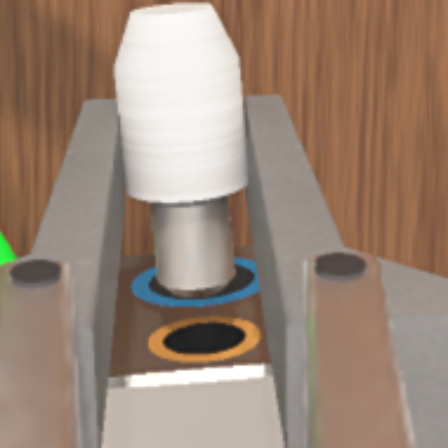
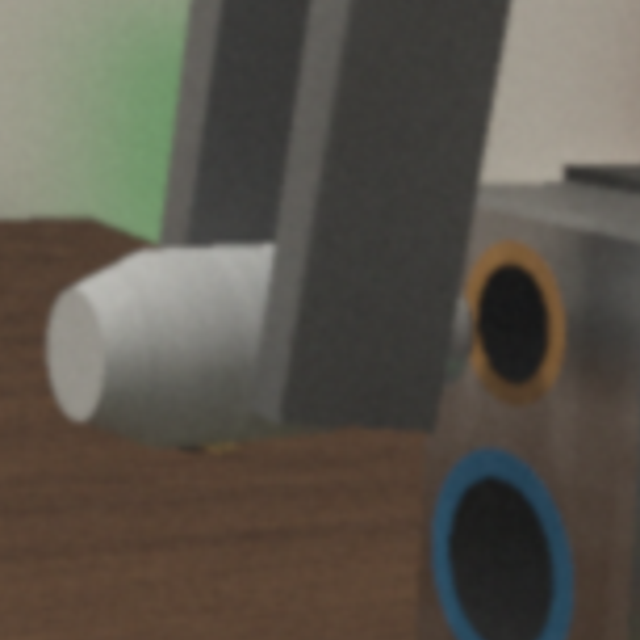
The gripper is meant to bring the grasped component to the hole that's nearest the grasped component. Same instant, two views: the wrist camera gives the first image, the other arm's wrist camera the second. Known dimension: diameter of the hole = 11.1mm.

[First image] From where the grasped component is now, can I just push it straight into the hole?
Yes. It's lined up and straight, so slide it straight in.
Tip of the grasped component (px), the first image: [197, 286]
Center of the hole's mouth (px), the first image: [204, 338]
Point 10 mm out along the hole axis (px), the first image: [197, 265]
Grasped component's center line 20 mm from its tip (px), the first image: [183, 139]
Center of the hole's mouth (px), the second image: [512, 323]
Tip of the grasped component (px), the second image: [450, 329]
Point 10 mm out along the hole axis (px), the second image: [422, 329]
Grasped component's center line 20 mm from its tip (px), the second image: [258, 342]
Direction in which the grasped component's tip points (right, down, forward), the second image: [0.88, -0.02, 0.47]
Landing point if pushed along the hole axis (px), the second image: [514, 324]
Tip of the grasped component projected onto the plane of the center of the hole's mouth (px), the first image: [202, 338]
